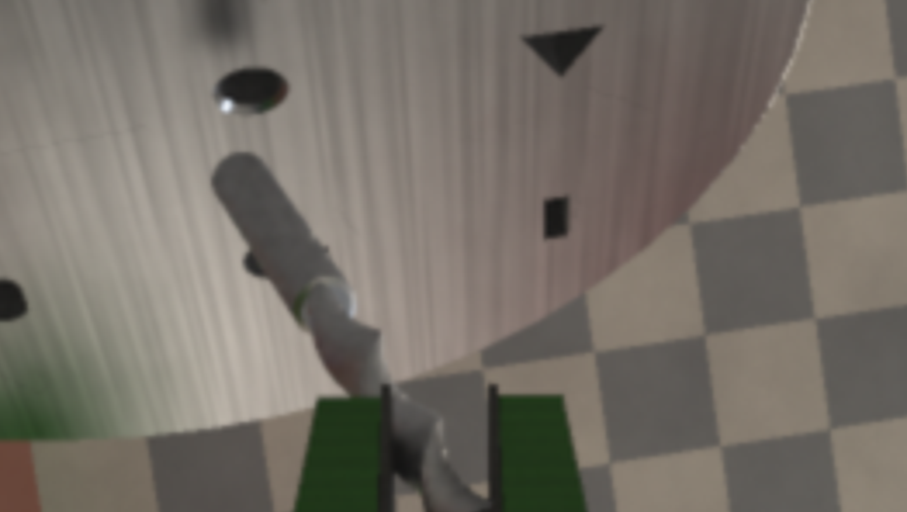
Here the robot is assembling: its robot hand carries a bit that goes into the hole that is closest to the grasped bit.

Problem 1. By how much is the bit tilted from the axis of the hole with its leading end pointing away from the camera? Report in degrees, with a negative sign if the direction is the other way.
29
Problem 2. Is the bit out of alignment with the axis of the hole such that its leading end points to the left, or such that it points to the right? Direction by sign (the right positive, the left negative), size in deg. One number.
-12
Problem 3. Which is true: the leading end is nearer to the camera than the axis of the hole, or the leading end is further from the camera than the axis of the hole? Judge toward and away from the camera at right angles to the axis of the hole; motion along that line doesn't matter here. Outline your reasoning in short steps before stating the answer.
Leading end at (238, 176), hole at (251, 91)
Gap along the axis ≈ 7.6 mm
Pushed straight in, it lands at (229, 111)
Its miss has a component of 16.8 px further from the camera
Scale that way ≈ 6.69 px/mm
Offset = 16.8 / 6.69 = 2.5 mm
Final answer: Further
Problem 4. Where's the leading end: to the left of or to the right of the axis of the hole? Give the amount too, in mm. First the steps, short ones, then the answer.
Leading end at (238, 176), hole at (251, 91)
Gap along the axis ≈ 7.6 mm
Pushed straight in, it lands at (229, 111)
Its miss has a component of 24.0 px to the left
Scale that way ≈ 10.79 px/mm
Offset = 24.0 / 10.79 = 2.2 mm
Final answer: Left, 2.2 mm
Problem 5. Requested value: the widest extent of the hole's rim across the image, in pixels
63 px
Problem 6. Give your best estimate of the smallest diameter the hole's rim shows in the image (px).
39 px
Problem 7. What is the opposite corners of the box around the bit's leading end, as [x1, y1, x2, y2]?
[215, 155, 261, 198]
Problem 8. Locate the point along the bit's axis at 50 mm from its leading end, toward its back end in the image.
(416, 444)
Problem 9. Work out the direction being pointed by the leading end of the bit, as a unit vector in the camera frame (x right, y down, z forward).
[-0.34, -0.47, 0.81]
